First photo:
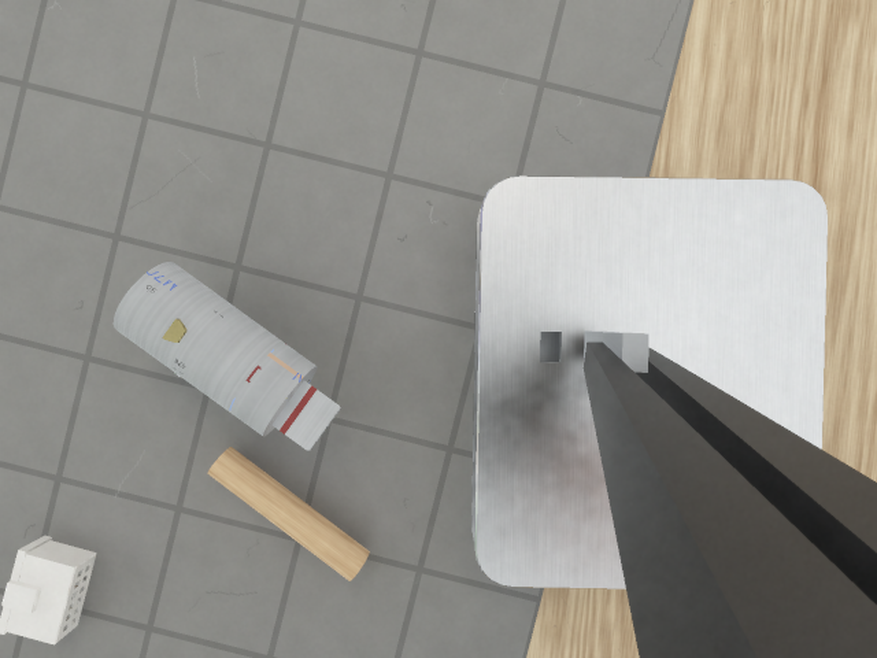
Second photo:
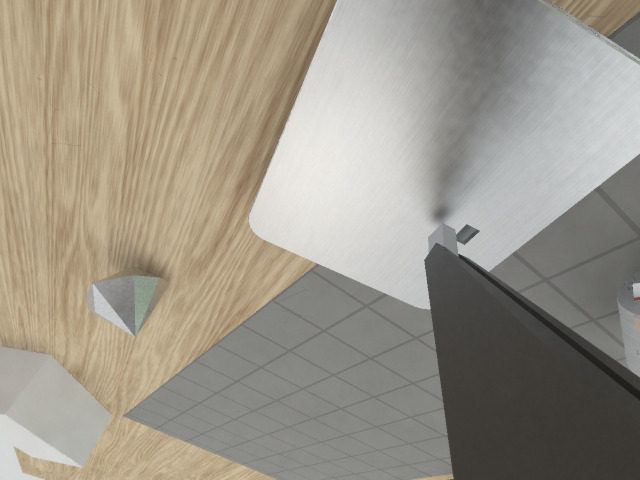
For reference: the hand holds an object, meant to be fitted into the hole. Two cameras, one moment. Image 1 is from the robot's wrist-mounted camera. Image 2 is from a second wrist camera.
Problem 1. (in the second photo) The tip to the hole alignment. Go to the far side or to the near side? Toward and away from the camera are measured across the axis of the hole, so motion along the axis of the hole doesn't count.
Far side
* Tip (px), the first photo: (594, 346)
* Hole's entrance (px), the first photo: (550, 347)
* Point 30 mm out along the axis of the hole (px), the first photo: (584, 354)
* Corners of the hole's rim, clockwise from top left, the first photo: (540, 331), (561, 331), (561, 362), (539, 362)
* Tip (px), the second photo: (441, 233)
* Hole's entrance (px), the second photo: (465, 234)
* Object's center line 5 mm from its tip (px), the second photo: (442, 244)
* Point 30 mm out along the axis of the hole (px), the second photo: (476, 308)
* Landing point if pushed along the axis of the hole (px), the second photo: (440, 224)
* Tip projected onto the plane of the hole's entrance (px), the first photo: (588, 345)
